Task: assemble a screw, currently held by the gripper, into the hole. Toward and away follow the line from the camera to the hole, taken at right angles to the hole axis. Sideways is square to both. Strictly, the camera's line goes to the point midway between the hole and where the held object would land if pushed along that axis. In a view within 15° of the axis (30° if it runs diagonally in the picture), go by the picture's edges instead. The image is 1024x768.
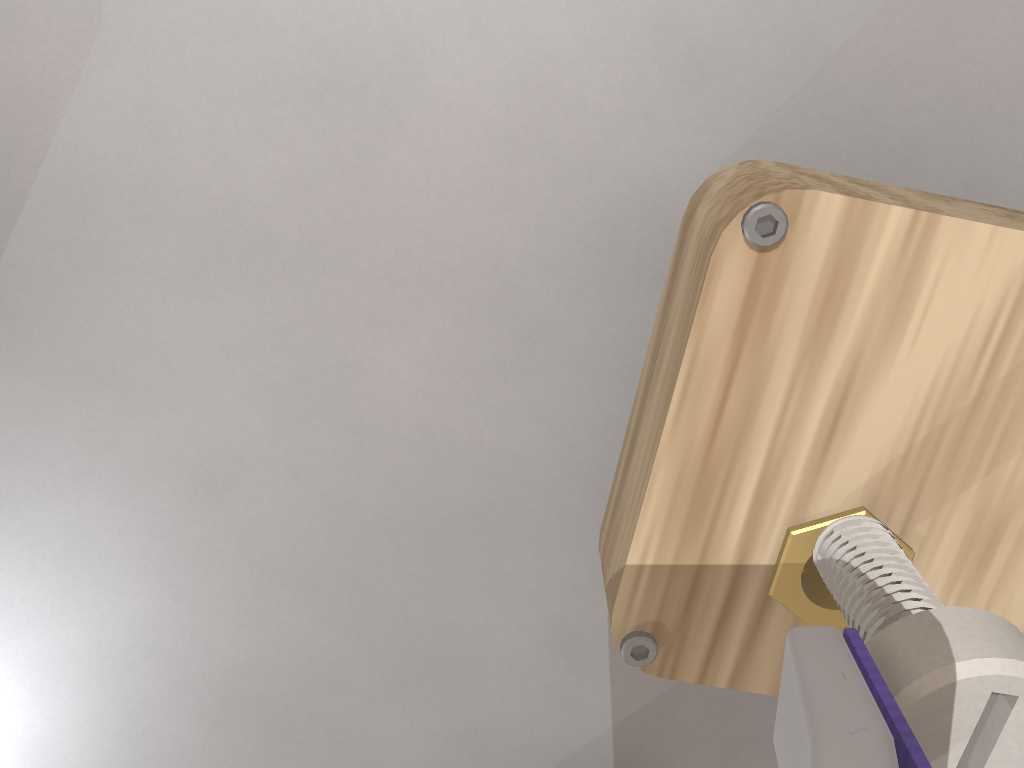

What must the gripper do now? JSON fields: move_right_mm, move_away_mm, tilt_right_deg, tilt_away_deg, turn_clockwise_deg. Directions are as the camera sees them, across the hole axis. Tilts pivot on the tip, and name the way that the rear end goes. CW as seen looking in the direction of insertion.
{"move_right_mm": -3.3, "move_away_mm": 4.6, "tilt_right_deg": 0, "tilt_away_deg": 0, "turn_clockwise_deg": 0}
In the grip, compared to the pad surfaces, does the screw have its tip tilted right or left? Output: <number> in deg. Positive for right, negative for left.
0
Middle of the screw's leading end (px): (851, 547)
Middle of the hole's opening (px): (842, 575)
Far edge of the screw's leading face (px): (868, 575)
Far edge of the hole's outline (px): (859, 604)
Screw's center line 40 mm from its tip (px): (974, 745)
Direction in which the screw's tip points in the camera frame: [0.00, -0.38, 0.93]
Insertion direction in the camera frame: [0.00, -0.38, 0.93]
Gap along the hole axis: 1.2 mm
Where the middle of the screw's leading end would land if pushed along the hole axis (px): (849, 543)
